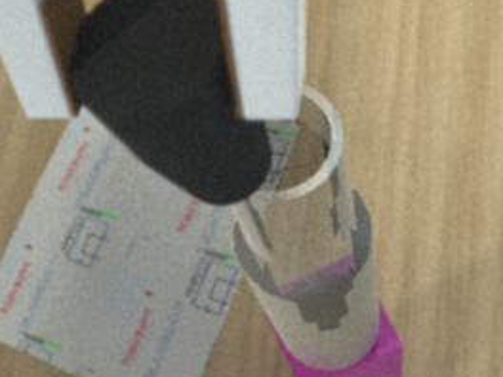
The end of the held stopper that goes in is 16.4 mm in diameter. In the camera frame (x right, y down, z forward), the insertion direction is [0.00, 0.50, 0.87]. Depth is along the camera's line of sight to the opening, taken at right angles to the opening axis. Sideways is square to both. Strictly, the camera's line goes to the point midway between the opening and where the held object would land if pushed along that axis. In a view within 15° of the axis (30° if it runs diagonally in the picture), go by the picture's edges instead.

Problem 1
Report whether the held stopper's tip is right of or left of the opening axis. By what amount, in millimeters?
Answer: left, 7 mm
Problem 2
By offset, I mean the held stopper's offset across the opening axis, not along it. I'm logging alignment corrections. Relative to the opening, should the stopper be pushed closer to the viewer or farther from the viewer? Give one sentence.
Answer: It should be pushed farther from the viewer.
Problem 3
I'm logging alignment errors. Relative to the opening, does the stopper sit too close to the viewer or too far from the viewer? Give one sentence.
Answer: It sits too close to the viewer.
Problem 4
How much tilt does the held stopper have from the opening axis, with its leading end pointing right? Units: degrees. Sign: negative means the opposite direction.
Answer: +6
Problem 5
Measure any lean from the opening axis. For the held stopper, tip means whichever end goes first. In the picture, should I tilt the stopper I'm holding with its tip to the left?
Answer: Yes
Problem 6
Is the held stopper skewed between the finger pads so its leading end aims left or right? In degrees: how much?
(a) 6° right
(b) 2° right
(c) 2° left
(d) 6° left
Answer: a
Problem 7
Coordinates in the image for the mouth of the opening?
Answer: (274, 138)
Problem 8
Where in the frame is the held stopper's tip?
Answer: (225, 161)
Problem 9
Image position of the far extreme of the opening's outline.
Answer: (258, 93)
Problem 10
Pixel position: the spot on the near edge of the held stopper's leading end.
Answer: (239, 202)
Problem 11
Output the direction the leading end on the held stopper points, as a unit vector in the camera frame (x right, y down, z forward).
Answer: [0.11, 0.47, 0.88]
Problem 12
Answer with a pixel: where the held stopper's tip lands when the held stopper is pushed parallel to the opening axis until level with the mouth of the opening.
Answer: (240, 195)
